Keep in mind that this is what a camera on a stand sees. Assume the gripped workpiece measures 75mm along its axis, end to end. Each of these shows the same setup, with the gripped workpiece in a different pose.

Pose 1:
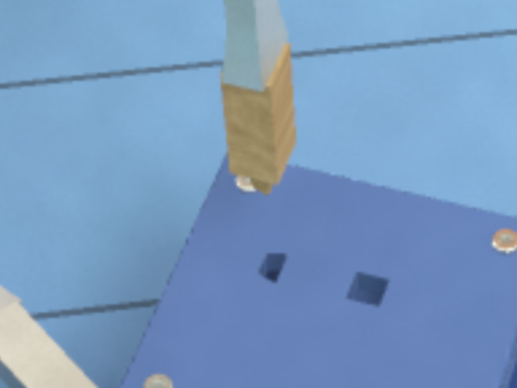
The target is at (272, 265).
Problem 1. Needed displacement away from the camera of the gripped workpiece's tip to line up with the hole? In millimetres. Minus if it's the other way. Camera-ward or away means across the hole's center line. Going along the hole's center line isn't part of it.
0.0
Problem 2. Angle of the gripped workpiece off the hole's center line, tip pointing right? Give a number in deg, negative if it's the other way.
0
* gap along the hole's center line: 19.7 mm

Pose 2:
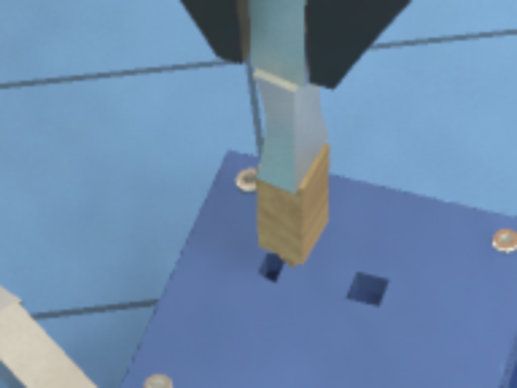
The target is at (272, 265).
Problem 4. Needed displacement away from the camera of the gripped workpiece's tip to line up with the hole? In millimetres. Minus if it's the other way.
5.0
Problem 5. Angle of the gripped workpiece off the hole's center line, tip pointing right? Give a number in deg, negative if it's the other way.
-2
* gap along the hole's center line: 9.9 mm

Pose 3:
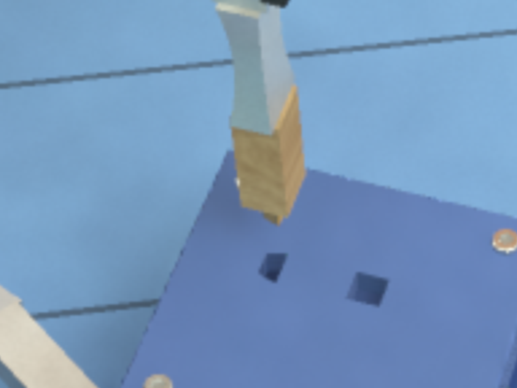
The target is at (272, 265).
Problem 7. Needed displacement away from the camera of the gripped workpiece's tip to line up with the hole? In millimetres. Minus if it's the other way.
-2.9
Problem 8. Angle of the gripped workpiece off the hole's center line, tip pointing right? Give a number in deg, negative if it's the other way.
1
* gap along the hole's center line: 9.2 mm

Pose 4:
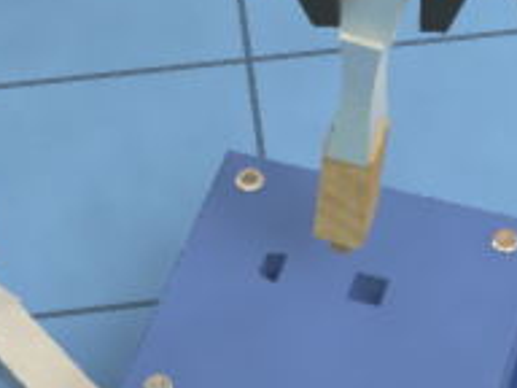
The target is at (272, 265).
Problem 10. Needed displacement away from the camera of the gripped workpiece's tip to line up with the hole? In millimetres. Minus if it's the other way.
4.0
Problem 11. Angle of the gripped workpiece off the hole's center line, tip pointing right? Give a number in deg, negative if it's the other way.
-6
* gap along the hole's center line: 10.1 mm

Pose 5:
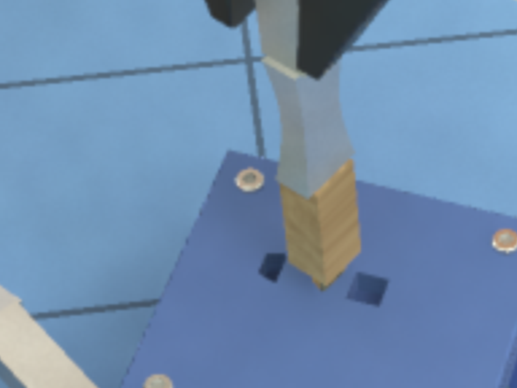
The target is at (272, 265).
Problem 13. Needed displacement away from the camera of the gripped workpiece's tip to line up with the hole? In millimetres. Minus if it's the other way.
2.8
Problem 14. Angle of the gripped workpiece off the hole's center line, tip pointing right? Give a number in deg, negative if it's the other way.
2
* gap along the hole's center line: 0.2 mm

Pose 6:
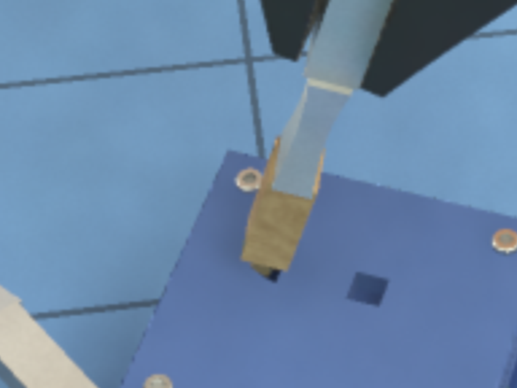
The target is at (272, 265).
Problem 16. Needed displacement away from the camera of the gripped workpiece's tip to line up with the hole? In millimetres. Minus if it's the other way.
-0.7
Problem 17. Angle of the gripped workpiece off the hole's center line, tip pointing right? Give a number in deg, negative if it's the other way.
-14
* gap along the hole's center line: 0.6 mm

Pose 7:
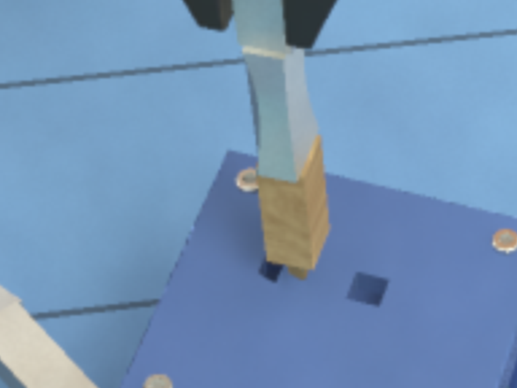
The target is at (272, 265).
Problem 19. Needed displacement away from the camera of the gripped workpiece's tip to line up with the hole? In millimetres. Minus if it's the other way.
1.1
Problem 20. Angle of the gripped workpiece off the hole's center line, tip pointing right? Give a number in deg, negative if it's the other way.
2
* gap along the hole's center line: 0.9 mm
